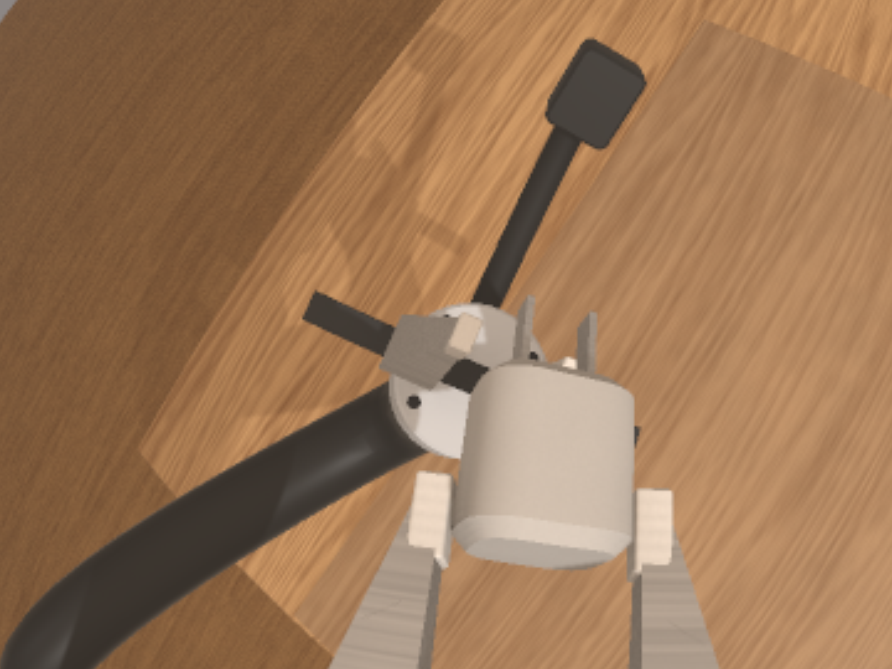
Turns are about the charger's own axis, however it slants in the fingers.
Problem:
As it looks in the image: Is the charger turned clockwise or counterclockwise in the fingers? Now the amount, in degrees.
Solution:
18° clockwise

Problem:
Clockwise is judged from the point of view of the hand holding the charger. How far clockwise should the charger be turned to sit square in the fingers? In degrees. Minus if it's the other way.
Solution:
-18
